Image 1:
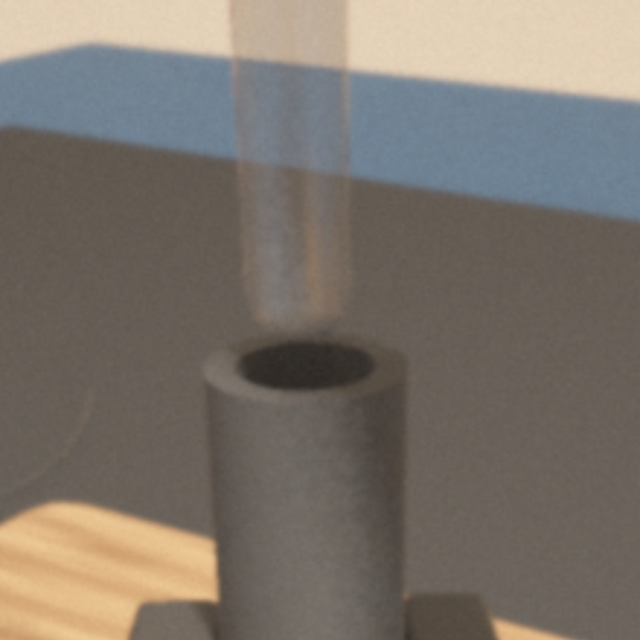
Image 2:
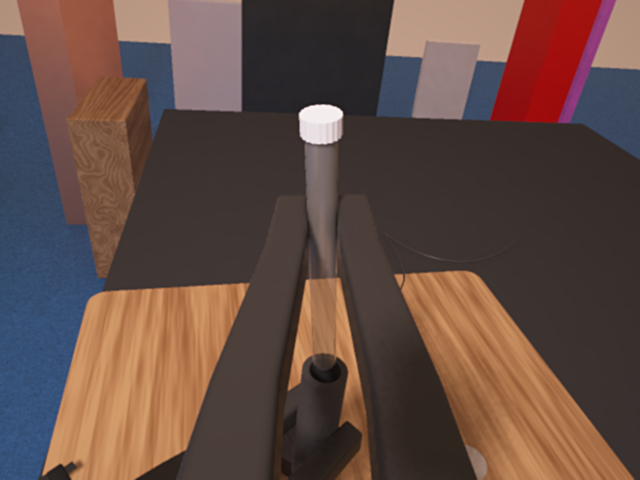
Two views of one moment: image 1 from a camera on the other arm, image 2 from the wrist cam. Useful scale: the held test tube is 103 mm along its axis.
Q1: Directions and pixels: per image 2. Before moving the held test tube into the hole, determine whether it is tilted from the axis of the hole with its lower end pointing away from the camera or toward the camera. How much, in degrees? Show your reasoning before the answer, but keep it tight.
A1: If it were straight, the held test tube would be seen about 43° from end-on
It's seen about 37° from end-on
Its back end leans 43 - 37 = 6° toward the camera, so its lower end points away from the camera
=> away, 6°

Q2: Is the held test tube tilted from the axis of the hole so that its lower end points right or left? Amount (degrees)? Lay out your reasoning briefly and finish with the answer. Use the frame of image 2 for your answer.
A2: Lower end at [324, 365]
50 mm back along its center line: [323, 269]
If it were straight, that would be at [338, 260]
The difference has a component of 14.2 px left
At about 3.06 px/mm, that's 14.2 / 3.06 = 4.6 mm
Its back end leans asin(4.6 / 50) = 5° that way, so its lower end points right
=> right, 5°

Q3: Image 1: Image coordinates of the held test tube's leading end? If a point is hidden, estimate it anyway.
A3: [299, 336]

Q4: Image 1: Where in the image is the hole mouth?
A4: [305, 365]

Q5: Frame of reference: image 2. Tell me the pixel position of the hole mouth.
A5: [325, 370]

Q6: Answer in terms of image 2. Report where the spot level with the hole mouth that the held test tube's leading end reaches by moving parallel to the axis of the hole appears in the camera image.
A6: [323, 370]

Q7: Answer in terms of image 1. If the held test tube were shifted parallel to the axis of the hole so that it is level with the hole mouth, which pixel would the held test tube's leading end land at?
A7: [300, 367]

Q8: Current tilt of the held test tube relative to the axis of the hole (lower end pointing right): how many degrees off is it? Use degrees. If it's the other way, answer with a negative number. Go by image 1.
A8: 0
